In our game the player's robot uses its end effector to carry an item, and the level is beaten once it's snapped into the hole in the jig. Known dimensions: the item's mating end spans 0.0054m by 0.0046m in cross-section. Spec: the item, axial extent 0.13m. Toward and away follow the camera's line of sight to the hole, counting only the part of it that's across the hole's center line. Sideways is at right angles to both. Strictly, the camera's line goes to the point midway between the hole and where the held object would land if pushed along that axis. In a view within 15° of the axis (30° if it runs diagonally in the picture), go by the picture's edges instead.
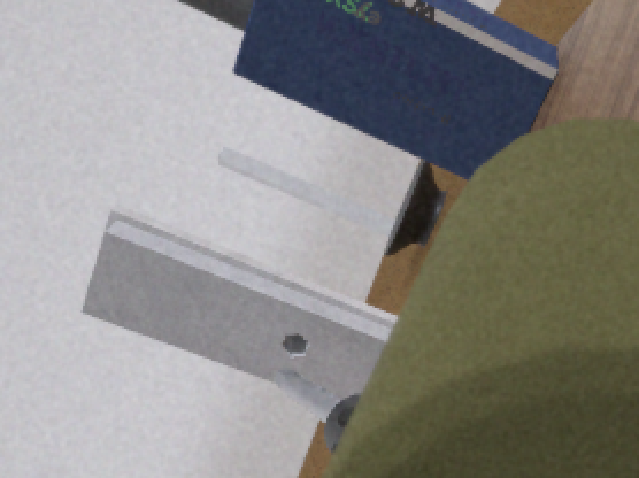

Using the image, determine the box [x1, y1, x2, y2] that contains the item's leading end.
[273, 368, 296, 390]
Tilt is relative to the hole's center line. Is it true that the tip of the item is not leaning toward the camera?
Yes
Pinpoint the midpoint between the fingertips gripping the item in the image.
(464, 463)
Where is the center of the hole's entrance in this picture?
(295, 345)
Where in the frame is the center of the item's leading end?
(285, 379)
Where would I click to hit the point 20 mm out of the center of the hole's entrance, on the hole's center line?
(279, 386)
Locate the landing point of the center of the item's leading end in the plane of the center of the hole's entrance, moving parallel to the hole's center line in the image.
(293, 356)
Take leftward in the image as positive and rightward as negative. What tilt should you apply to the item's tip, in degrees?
-13°
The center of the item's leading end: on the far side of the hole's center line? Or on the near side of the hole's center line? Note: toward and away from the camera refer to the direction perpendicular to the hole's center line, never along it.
Far side
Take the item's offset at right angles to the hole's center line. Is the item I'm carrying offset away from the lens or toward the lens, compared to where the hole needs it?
It's offset away from the lens.
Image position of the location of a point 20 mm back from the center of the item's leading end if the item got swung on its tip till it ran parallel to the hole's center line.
(267, 424)
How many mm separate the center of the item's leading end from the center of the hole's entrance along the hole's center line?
11.4 mm
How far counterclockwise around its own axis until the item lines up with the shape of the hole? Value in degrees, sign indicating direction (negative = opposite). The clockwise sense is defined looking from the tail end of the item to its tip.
0
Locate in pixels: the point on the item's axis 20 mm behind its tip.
(305, 392)
